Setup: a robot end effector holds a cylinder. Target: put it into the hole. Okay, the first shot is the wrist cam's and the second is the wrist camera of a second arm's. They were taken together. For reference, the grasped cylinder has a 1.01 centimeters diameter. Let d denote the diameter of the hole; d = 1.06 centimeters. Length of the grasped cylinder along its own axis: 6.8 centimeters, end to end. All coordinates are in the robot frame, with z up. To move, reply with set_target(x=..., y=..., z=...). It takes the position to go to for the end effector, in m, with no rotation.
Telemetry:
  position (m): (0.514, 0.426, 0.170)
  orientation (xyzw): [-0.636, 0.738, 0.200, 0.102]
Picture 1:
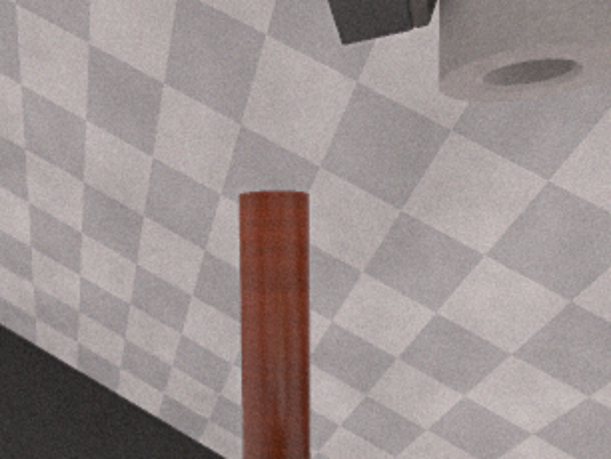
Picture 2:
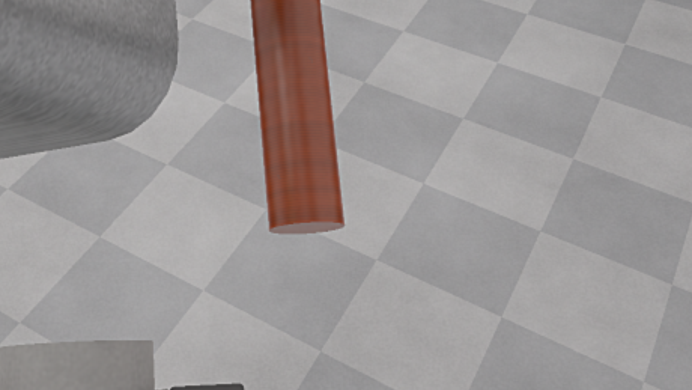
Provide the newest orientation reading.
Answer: [-0.636, 0.738, 0.200, 0.102]

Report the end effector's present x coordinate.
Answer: 0.514
